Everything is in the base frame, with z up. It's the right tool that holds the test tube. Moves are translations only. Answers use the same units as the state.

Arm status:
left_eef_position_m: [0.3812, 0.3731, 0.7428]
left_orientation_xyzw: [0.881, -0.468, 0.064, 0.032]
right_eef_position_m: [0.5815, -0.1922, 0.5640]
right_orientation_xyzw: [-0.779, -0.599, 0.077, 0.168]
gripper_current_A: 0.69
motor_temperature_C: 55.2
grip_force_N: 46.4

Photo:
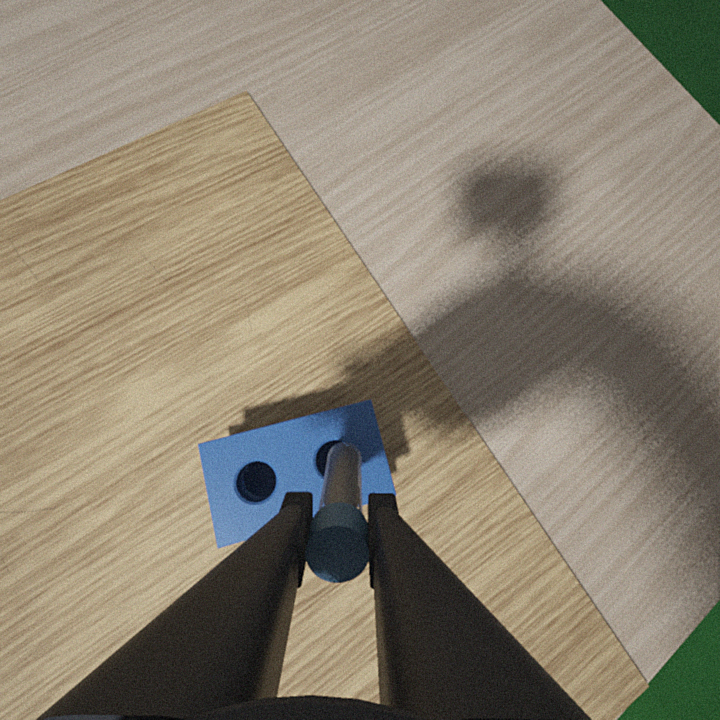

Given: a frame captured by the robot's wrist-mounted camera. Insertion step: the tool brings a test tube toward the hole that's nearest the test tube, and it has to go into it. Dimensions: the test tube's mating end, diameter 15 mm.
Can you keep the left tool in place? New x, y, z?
[0.3812, 0.3731, 0.7428]
